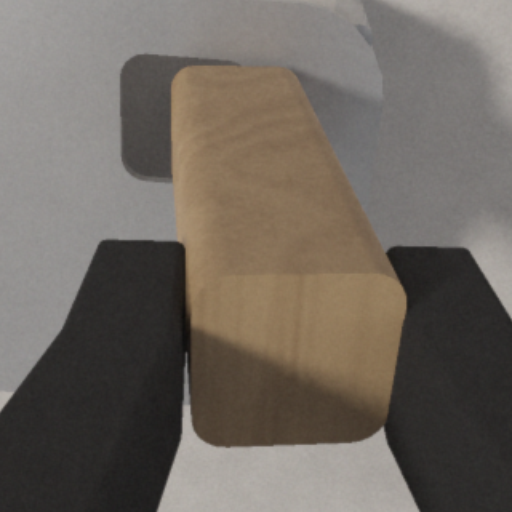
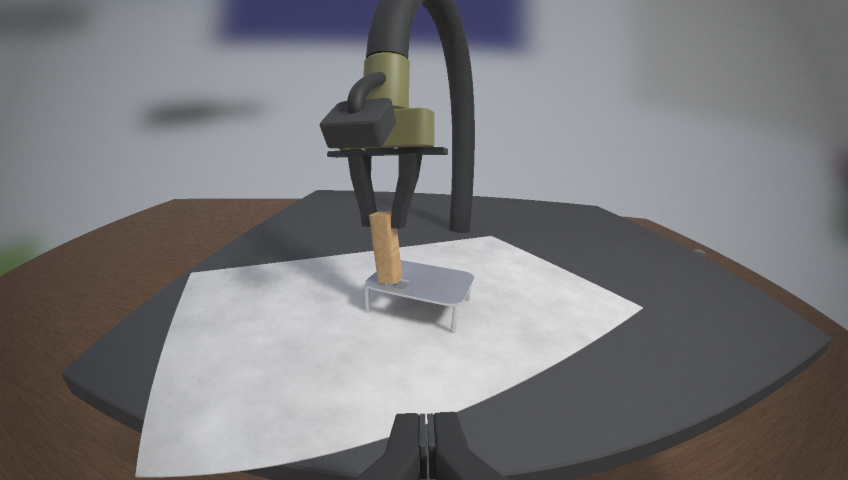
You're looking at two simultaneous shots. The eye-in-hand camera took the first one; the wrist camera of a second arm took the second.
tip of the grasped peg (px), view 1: (234, 129)
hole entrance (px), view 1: (185, 123)
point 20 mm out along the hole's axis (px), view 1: (172, 165)
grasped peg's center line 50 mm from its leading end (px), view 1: (270, 269)
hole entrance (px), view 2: (398, 283)
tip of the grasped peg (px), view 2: (390, 279)
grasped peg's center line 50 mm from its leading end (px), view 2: (384, 233)
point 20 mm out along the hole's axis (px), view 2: (398, 265)
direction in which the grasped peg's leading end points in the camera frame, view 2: [0.09, 0.96, 0.26]
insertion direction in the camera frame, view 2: [-0.05, 0.95, 0.31]
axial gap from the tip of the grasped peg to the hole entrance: 2.7 mm
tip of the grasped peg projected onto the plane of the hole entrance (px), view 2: (390, 281)
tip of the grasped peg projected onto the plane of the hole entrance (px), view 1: (235, 124)

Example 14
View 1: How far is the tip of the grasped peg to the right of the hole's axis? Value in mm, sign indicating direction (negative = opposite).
8.6

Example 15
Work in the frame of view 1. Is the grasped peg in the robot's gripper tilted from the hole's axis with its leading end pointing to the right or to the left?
left

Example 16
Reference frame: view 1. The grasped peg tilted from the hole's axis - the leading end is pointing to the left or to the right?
left
